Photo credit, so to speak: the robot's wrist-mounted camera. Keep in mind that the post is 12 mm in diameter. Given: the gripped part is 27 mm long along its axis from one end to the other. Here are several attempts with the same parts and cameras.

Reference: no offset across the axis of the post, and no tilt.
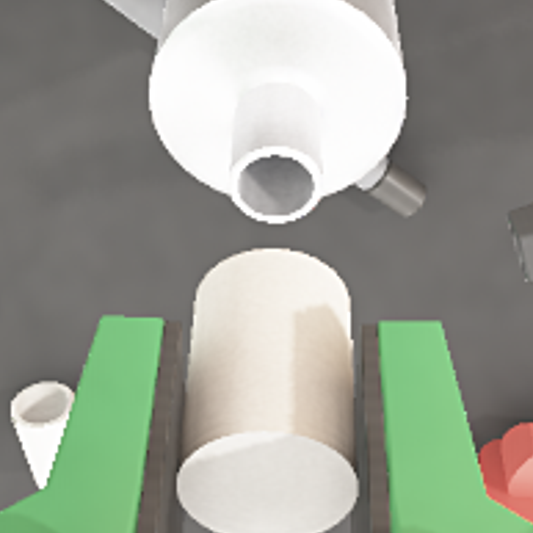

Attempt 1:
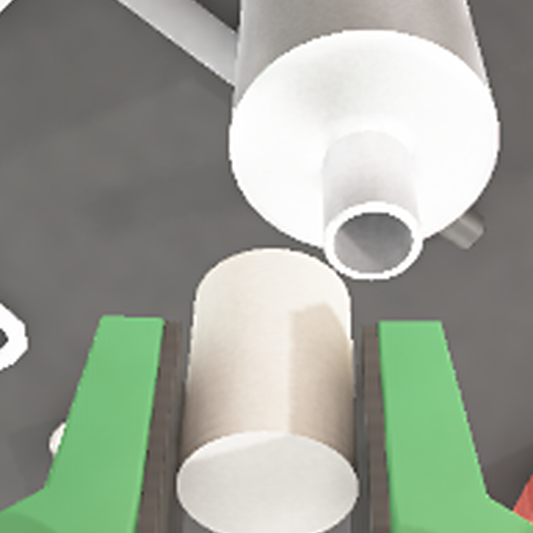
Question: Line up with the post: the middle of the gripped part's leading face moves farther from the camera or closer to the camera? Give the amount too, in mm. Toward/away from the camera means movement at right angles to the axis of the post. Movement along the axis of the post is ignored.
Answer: 1.6 mm farther

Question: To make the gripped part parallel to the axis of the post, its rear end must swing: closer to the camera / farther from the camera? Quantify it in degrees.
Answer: 0°

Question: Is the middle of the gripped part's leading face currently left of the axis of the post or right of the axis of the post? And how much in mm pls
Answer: 11.7 mm left
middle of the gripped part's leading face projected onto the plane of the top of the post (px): (274, 236)

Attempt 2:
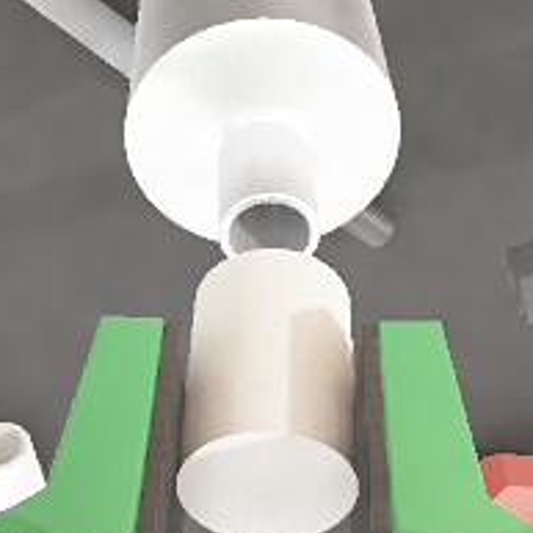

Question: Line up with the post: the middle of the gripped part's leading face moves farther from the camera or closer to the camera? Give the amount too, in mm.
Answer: 1.8 mm closer

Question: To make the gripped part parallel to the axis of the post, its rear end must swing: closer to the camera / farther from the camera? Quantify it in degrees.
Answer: 0°

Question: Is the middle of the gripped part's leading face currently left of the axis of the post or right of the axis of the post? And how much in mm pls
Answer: 0.2 mm left
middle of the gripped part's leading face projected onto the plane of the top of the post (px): (268, 247)

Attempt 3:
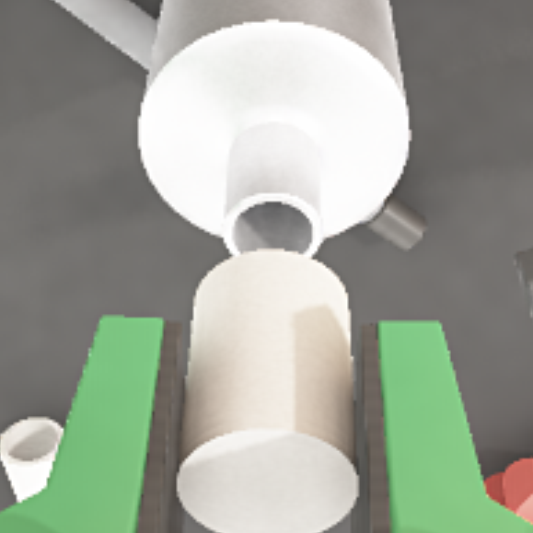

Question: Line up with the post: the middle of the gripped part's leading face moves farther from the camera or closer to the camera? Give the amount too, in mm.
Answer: 0.7 mm closer

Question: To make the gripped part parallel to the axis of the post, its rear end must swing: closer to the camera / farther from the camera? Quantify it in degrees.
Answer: 0°

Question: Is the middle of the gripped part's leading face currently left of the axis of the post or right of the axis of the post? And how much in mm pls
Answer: 0.0 mm
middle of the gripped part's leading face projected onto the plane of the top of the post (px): (272, 239)

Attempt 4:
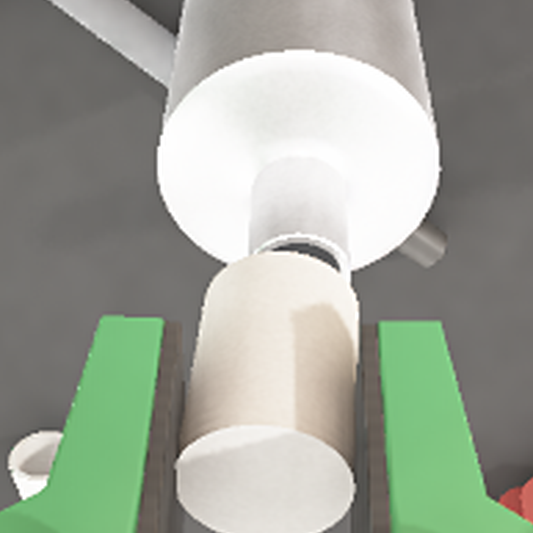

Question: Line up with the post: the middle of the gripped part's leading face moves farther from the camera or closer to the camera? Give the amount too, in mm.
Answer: 0.8 mm closer

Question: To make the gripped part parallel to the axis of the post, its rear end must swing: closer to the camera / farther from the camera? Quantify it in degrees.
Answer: 2° farther

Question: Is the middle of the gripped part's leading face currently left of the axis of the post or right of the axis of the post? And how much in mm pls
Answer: 1.9 mm left
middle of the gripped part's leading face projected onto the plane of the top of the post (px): (281, 280)

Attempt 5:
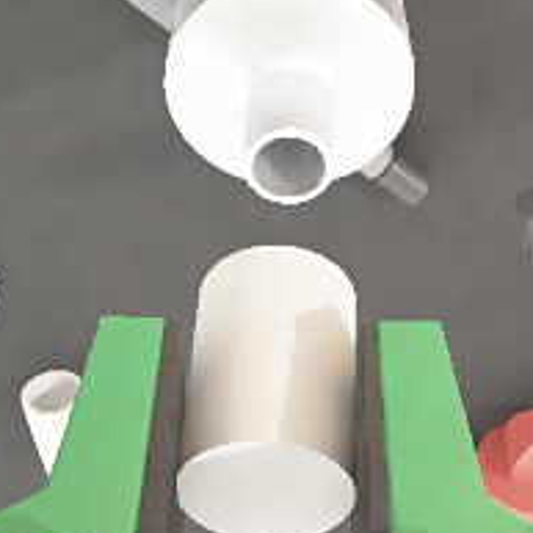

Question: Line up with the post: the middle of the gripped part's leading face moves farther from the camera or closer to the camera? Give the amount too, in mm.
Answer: 1.8 mm farther

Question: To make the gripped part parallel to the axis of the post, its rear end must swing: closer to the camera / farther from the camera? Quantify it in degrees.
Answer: 4° closer

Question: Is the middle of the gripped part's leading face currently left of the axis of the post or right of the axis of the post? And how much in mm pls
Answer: 1.1 mm left
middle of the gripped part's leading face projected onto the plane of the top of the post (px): (280, 156)
